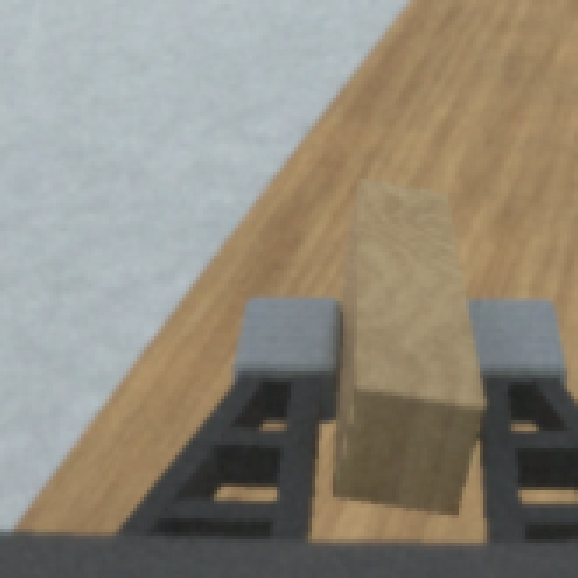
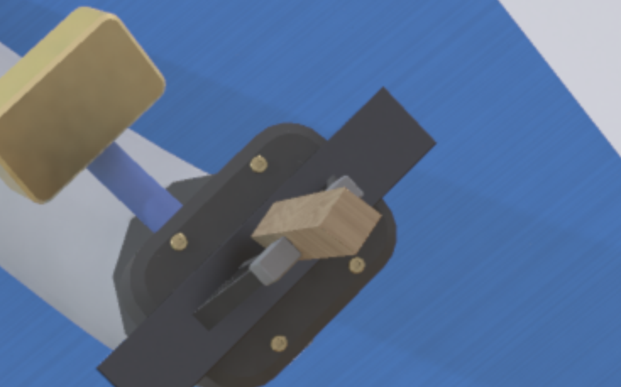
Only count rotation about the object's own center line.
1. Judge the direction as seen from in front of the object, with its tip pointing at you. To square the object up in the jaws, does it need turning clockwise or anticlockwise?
Clockwise
